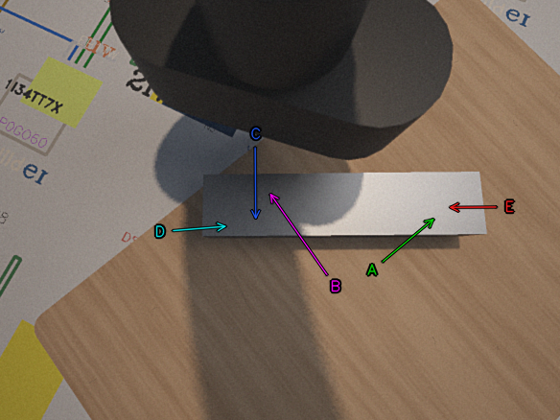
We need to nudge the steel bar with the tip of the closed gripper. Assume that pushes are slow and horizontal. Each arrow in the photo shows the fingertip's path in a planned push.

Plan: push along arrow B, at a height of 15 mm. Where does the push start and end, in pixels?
From [327, 274] to [270, 194]

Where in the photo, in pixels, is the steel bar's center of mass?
[336, 206]

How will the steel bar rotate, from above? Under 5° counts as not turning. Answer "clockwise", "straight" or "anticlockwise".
clockwise
